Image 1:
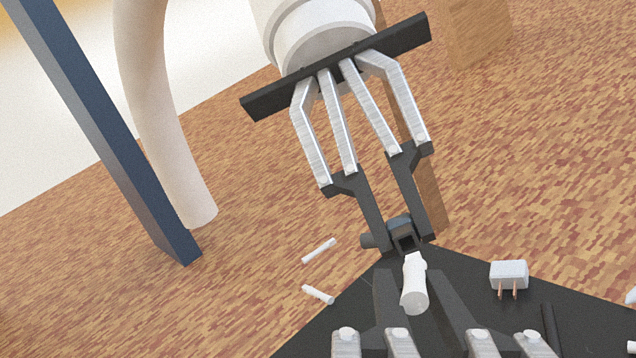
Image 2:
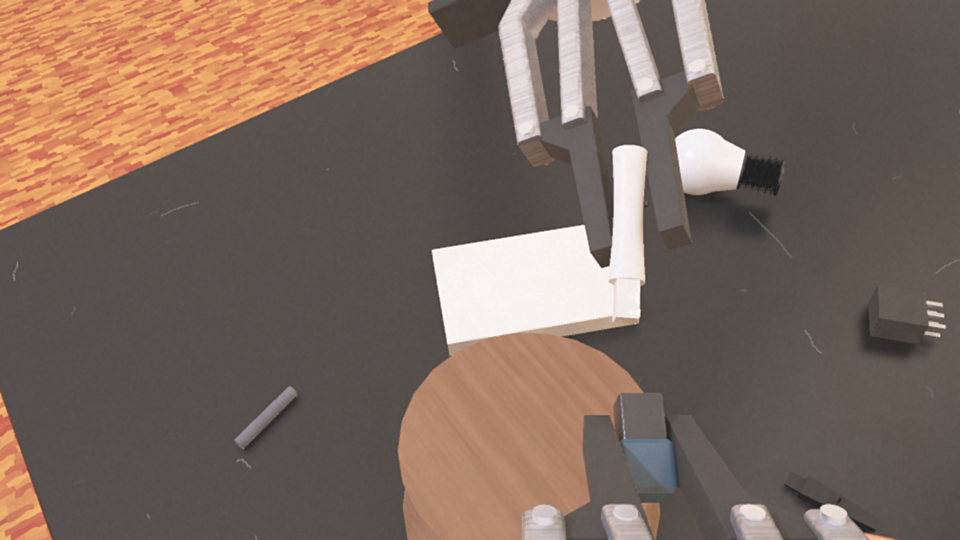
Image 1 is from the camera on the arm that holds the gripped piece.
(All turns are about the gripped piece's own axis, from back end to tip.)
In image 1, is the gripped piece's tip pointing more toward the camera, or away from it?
Away
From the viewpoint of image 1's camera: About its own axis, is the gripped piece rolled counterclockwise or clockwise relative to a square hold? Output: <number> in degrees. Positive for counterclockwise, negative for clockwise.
24
